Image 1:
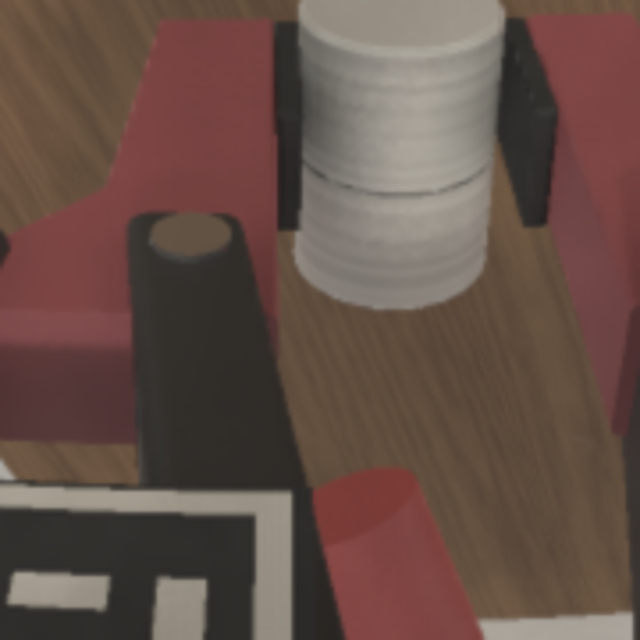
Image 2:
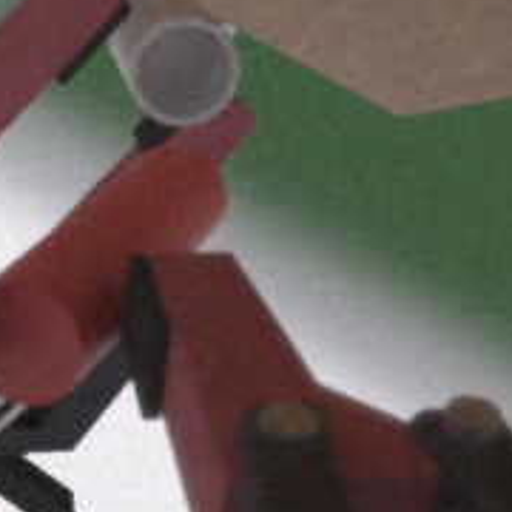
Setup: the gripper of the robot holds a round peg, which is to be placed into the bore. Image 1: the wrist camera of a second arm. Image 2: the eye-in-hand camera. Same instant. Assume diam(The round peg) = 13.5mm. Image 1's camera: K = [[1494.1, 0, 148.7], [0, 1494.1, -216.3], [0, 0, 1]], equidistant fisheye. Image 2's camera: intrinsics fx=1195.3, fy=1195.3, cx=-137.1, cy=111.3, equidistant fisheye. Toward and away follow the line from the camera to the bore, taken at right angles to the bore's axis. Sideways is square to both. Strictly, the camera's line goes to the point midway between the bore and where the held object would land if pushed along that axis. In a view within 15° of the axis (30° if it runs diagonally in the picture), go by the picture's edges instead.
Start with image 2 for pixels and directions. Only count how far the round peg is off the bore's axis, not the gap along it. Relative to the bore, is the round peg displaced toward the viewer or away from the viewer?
Away from the viewer
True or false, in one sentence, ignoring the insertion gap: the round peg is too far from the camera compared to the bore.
True, it is too far from the camera.
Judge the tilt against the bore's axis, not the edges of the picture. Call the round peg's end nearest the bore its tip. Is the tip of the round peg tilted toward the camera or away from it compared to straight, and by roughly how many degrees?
Away from the camera, 17°
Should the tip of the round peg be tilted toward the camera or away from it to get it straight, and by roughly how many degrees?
Toward the camera, 17°
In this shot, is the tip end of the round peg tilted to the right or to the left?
It's tilted to the right.
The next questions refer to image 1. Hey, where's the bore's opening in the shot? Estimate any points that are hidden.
(389, 255)
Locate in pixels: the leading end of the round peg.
(344, 507)
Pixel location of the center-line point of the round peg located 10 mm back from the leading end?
(384, 596)
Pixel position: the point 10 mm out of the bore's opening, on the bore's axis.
(383, 346)
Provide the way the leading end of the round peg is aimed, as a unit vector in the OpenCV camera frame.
[-0.39, -0.92, 0.07]
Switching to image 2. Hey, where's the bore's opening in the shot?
(185, 72)
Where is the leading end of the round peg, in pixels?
(177, 193)
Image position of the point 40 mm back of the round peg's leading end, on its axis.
(44, 320)
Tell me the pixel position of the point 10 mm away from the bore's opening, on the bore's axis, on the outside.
(199, 93)
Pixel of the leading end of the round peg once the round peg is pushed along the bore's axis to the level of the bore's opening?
(152, 140)
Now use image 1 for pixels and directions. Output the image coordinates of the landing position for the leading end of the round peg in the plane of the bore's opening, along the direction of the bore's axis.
(354, 330)
